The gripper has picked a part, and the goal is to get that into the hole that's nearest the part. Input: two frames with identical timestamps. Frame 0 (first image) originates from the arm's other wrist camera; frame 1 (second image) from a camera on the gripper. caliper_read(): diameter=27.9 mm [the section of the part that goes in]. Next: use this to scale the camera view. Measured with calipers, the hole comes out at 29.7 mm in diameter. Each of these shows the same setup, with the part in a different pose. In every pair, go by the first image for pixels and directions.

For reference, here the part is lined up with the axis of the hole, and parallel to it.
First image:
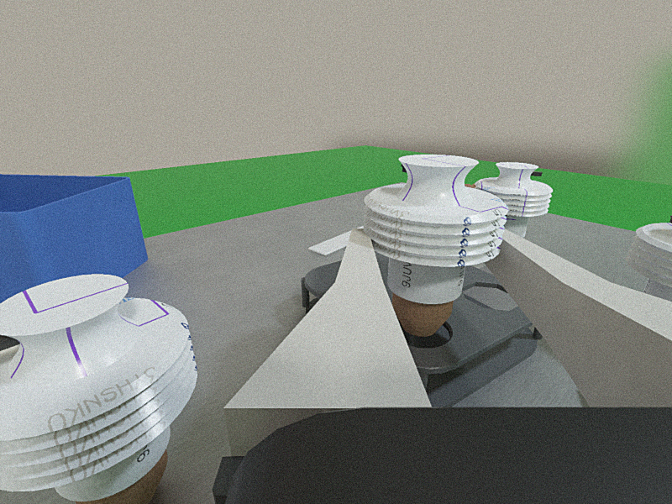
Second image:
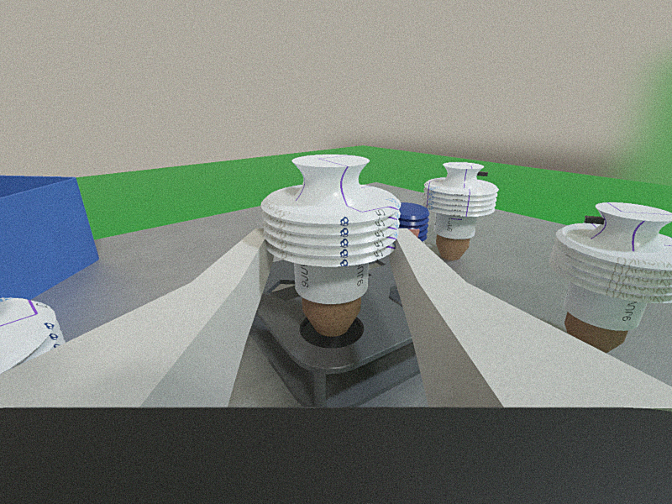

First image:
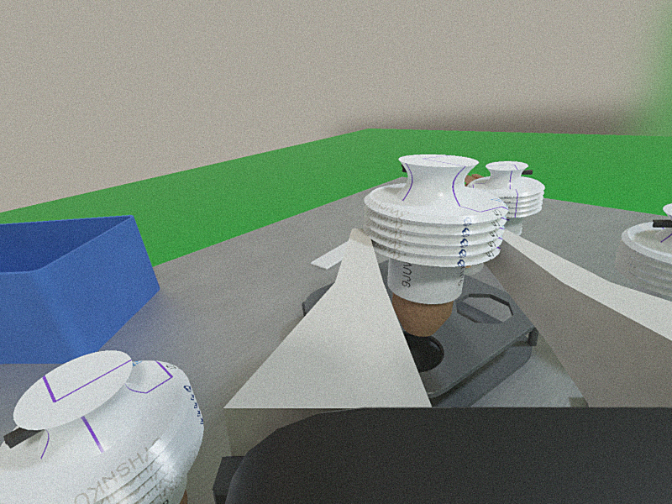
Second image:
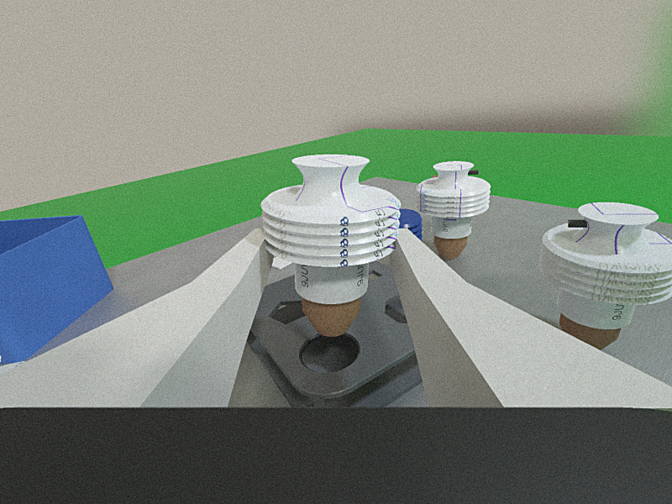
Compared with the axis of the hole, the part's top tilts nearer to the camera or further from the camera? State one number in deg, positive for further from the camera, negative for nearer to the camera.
+3
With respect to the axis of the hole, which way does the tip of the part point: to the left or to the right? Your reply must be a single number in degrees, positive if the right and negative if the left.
-5
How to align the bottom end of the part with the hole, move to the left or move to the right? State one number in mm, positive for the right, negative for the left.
-3.5
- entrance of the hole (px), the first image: (412, 350)
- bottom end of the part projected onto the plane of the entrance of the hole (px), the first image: (419, 353)
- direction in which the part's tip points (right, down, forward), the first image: [0.00, 0.92, 0.40]
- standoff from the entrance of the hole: 16.9 mm
